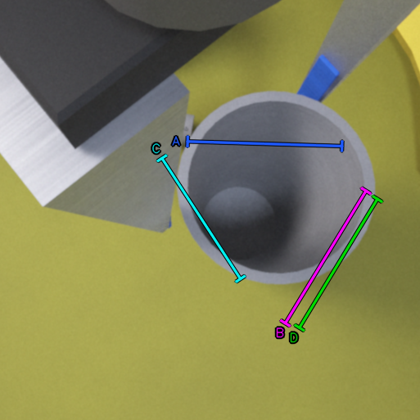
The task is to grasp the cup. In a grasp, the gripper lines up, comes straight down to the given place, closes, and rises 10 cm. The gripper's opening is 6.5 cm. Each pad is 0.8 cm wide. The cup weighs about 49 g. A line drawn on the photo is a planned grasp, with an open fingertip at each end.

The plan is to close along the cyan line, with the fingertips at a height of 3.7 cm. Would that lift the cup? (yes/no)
no
